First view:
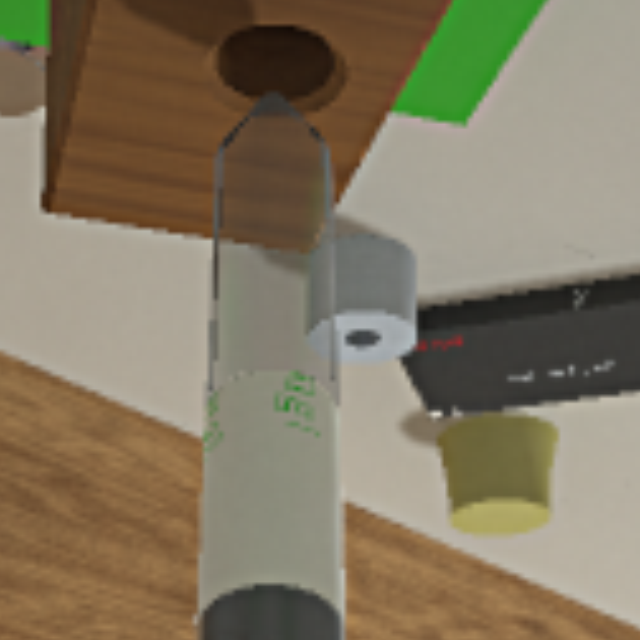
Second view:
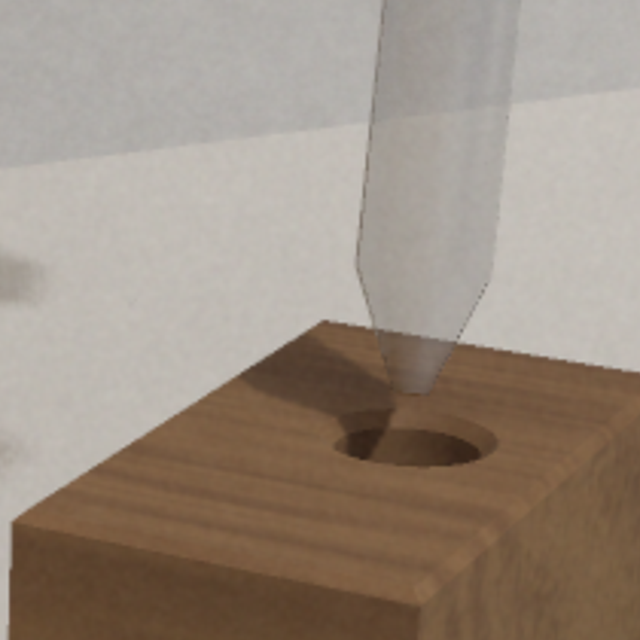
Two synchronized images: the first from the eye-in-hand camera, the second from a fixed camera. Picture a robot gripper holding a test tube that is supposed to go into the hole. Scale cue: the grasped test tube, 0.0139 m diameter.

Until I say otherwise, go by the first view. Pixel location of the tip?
(274, 105)
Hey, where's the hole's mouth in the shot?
(275, 74)
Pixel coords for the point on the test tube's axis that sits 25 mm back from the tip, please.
(273, 232)
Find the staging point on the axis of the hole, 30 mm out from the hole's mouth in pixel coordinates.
(273, 294)
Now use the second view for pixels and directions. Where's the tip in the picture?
(410, 394)
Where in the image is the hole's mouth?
(408, 437)
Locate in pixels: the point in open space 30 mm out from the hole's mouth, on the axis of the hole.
(429, 150)
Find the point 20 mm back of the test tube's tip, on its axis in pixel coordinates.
(430, 198)
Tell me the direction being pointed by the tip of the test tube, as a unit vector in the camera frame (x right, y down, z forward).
[-0.10, 0.99, 0.00]
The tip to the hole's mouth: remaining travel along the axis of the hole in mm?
4.5 mm
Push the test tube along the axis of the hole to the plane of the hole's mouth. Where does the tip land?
(407, 436)
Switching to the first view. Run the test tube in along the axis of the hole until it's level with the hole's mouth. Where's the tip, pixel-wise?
(274, 72)
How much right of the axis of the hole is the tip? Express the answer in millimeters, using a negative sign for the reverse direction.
-0.1
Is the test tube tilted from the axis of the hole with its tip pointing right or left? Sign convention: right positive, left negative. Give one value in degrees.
0
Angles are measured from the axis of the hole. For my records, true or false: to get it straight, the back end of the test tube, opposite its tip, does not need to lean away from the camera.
False
